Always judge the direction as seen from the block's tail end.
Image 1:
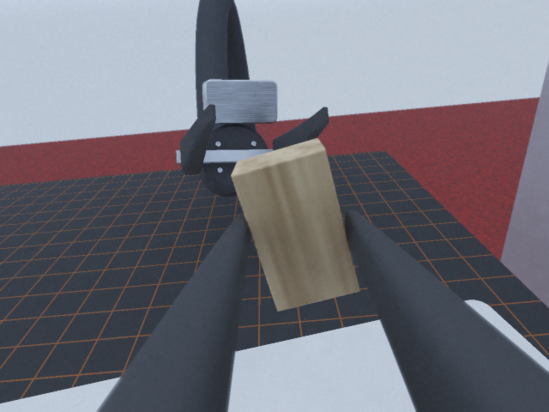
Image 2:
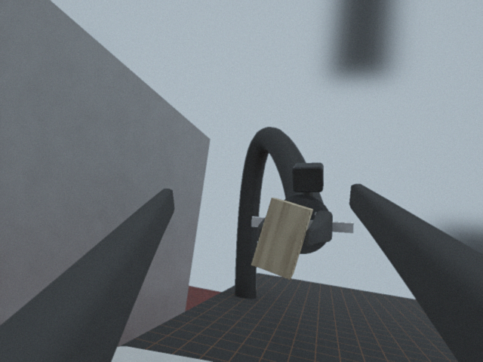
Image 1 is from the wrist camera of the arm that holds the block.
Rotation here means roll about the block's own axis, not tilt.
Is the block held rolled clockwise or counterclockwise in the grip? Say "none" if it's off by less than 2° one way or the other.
Counterclockwise

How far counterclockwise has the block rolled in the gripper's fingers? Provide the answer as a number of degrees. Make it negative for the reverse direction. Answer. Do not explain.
+15

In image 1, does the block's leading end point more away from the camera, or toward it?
Away
